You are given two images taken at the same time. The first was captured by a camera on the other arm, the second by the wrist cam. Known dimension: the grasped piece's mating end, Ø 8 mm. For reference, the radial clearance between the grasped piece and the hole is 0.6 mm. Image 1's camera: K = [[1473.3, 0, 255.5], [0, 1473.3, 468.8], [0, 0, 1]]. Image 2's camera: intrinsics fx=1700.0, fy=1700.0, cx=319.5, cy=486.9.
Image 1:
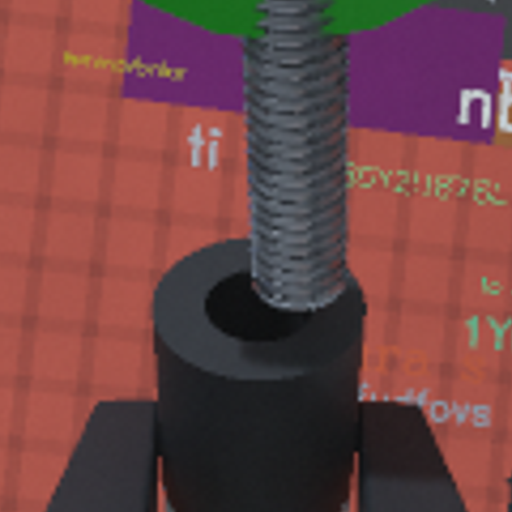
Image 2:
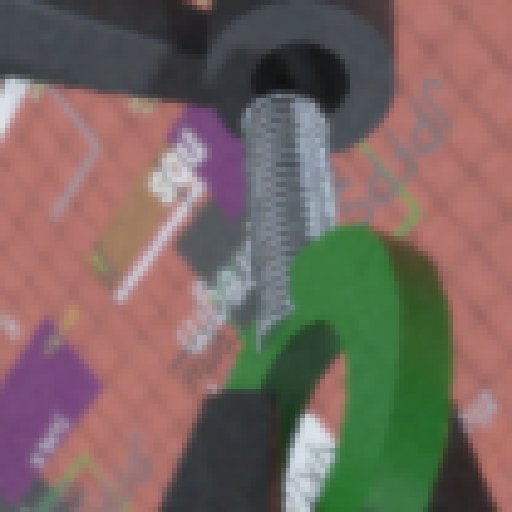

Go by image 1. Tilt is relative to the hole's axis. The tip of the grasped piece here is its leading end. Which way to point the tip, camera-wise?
Away from the camera.
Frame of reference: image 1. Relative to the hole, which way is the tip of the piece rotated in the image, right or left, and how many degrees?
Right, 2 degrees
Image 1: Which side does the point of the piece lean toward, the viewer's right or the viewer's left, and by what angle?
The viewer's right, 2°
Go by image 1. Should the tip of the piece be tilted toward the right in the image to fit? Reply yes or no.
no
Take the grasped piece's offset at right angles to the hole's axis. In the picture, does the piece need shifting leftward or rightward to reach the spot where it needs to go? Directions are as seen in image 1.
It needs shifting leftward.
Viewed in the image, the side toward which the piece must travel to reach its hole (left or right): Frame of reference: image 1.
Left
